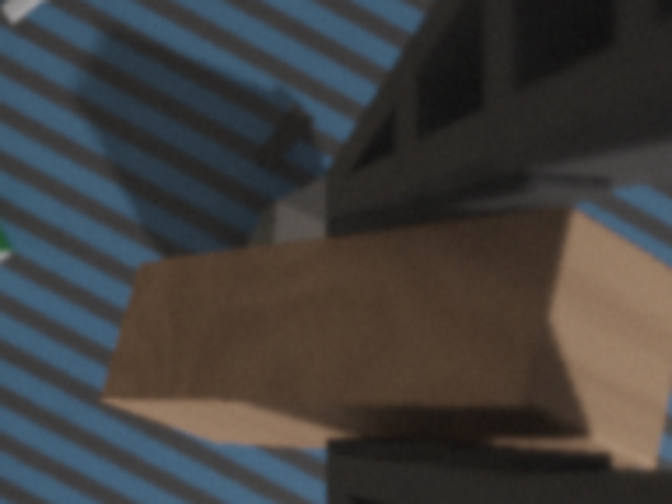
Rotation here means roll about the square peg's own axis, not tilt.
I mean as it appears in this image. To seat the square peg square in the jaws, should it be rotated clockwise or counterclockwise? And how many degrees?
counterclockwise, 18°
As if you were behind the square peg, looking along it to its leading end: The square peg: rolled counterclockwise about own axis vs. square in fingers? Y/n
no
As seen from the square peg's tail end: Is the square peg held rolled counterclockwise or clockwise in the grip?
clockwise
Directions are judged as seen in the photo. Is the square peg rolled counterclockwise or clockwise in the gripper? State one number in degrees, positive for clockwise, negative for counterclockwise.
+18
